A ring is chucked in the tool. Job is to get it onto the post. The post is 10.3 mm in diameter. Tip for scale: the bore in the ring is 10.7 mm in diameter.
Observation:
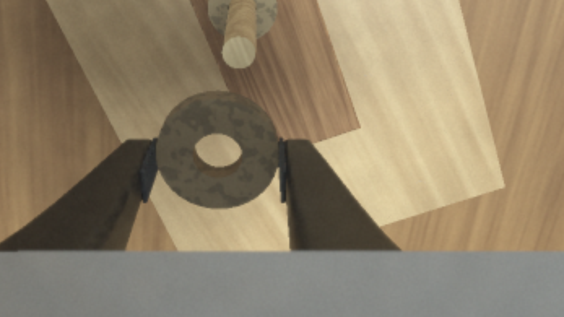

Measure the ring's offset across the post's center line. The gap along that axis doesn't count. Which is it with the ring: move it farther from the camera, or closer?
Move it closer to the camera, 2.5 mm.
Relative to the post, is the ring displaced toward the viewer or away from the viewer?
Away from the viewer
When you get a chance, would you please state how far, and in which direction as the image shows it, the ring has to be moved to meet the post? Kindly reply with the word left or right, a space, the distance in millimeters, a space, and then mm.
right 2.7 mm
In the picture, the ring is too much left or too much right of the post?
Too much left
